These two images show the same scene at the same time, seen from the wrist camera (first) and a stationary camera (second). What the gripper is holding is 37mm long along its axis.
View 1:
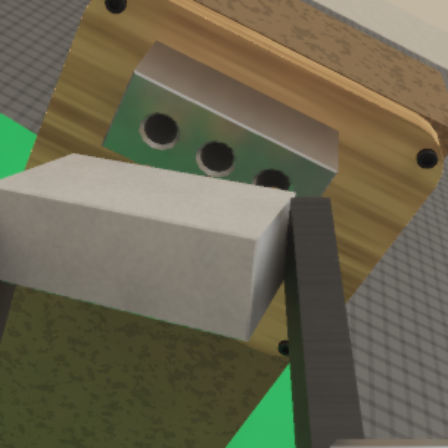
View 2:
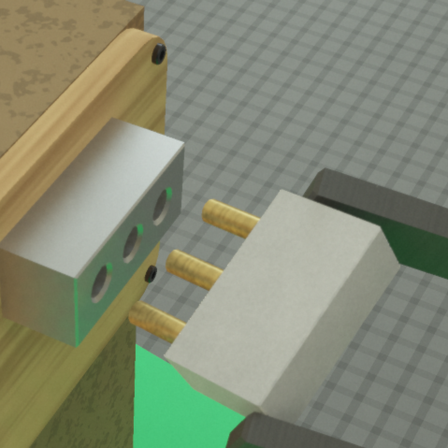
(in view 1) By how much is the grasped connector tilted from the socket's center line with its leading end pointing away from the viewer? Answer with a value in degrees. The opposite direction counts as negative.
15

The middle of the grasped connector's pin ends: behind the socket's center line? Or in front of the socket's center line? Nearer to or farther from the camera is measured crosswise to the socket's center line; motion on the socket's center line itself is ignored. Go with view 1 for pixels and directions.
Behind

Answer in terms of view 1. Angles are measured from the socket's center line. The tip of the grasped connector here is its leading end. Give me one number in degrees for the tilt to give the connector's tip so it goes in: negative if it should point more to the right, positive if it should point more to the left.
+14°

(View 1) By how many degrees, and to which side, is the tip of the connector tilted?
14° to the right

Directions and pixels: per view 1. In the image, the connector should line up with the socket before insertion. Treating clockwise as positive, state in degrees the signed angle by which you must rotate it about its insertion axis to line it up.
+24°

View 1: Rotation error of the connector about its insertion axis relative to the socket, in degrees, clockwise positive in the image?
-24
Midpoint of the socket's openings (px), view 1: (216, 159)
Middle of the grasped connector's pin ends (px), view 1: (207, 188)
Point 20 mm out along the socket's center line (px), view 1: (195, 221)
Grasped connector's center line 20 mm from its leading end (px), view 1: (164, 219)
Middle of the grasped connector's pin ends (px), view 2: (174, 261)
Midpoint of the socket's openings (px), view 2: (133, 243)
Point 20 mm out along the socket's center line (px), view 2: (228, 280)
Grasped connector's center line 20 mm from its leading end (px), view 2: (255, 298)
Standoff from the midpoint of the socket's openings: 8.6 mm
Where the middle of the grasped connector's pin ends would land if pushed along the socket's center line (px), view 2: (133, 245)
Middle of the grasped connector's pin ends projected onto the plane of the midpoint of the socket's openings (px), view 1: (216, 163)

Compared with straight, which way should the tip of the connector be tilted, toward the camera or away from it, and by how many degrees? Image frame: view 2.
Toward the camera, 20°
